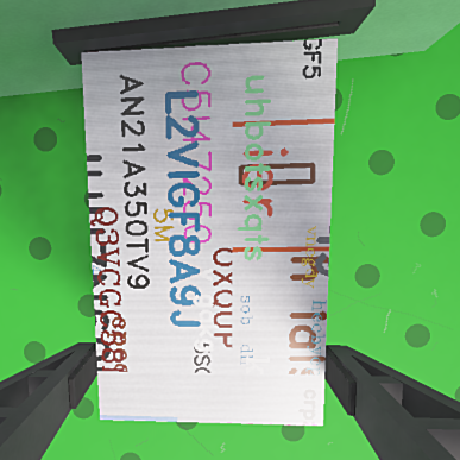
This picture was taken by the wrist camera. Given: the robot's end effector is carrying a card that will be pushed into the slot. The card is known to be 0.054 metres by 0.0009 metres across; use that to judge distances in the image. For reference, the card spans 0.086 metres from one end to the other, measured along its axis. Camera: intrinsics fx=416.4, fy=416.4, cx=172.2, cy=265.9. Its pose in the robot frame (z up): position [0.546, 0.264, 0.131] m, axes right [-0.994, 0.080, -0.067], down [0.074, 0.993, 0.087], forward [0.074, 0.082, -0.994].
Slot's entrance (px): [209, 38]
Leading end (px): [205, 45]
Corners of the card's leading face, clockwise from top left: [87, 51], [330, 38], [329, 39], [88, 53]
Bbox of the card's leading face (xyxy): [87, 38, 330, 53]
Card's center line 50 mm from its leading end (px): [207, 277]
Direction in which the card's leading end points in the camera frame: [-0.02, -0.99, -0.16]
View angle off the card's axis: 71°
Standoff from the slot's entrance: 2 mm
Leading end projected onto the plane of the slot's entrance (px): [205, 36]
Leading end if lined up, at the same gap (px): [209, 47]

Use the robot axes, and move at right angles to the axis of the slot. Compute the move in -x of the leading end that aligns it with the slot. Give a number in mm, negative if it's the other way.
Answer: 1

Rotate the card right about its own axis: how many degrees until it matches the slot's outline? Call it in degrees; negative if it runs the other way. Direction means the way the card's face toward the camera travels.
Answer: 1

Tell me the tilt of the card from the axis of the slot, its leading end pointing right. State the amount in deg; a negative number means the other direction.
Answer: 4

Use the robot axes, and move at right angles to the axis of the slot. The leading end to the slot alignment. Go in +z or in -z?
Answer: -z

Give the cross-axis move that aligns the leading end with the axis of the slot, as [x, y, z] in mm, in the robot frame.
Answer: [-0.9, 0.0, -1.2]

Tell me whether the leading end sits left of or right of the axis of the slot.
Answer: Left

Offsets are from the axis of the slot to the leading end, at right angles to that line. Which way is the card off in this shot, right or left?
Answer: It's off to the left.

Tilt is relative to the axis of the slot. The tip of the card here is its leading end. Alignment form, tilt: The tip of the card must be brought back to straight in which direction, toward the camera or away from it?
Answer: The tip must be brought back 4° away from the camera.

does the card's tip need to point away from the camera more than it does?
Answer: yes

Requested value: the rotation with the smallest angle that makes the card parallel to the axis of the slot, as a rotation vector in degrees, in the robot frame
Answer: [4, 0, 4]

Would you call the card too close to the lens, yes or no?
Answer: Yes
